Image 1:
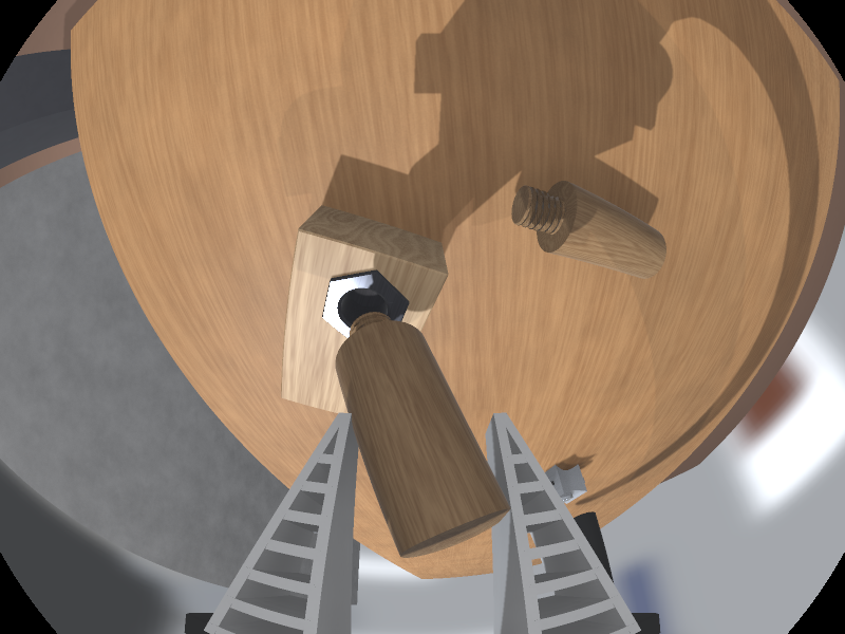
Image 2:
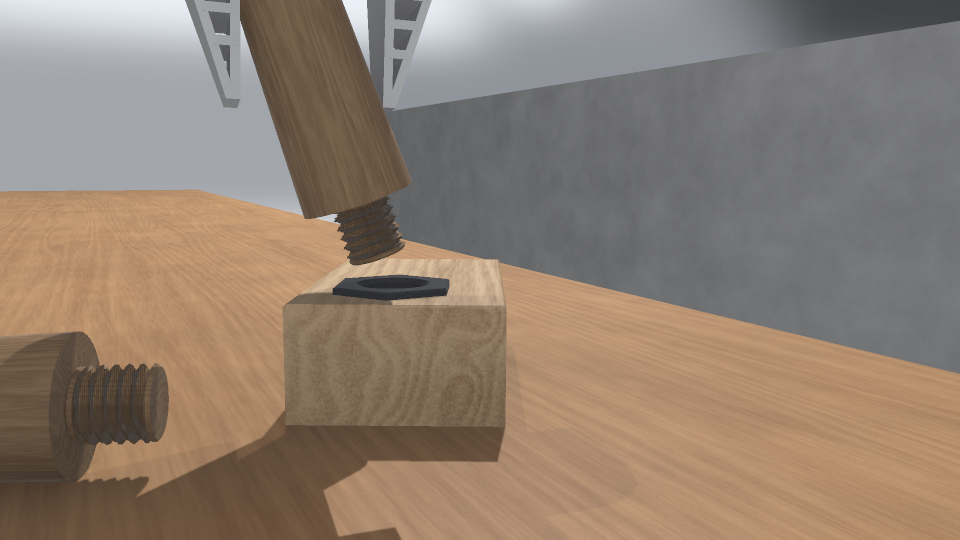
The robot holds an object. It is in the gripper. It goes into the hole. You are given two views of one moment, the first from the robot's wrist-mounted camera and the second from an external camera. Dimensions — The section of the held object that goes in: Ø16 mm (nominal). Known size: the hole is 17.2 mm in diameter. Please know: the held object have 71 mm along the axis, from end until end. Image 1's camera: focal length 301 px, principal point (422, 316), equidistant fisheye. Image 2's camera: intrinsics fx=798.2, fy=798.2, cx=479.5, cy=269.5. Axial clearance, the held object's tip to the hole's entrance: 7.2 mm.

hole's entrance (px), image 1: (363, 311)
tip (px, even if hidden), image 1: (371, 329)
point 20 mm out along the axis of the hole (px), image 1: (355, 349)
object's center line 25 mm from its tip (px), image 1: (391, 382)
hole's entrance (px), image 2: (393, 282)
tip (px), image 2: (378, 255)
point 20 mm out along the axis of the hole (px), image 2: (392, 206)
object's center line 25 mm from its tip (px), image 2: (345, 164)
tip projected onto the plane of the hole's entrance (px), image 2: (378, 282)
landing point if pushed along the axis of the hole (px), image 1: (373, 317)
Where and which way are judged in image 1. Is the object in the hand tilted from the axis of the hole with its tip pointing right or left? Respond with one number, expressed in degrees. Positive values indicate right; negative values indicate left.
-18
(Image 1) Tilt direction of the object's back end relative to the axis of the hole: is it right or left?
right
